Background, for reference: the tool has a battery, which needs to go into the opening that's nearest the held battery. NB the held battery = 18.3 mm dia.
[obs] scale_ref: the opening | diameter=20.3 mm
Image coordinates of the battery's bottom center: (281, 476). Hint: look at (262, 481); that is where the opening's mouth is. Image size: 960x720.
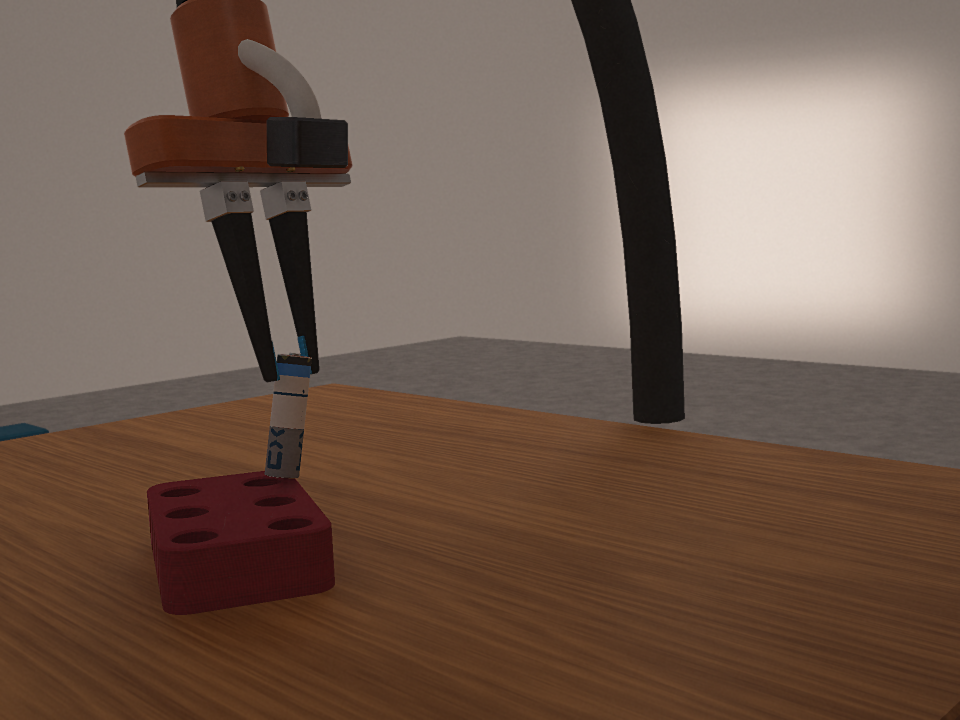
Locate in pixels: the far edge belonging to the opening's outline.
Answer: (262, 476)
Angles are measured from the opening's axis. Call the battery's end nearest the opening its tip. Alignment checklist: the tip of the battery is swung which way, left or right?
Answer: left
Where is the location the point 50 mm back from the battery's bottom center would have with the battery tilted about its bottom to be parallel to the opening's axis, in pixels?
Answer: (275, 384)
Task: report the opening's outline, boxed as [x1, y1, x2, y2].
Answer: [243, 476, 281, 486]
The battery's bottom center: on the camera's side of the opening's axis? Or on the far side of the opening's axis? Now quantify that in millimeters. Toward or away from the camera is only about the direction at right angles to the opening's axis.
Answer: Hard to tell from this view: probably between 9.0 mm to the camera's side and 1.0 mm to the far side. I'd look again from closer, or from another side.
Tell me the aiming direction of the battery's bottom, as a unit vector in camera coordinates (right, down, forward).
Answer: [-0.10, 0.99, -0.03]
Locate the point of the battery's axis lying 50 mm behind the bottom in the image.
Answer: (291, 383)
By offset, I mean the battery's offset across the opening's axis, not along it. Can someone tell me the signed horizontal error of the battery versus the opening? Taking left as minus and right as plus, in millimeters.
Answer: +10.3 mm
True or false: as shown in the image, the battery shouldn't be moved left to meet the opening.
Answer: False
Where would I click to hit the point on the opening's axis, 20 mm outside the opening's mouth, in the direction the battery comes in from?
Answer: (259, 444)
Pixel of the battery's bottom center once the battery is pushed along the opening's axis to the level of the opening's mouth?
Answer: (282, 481)
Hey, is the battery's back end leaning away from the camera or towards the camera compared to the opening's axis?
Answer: away
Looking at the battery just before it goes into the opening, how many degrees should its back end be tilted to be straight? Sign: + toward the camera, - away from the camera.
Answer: +8°
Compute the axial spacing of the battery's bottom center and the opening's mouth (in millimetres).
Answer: 2.9 mm
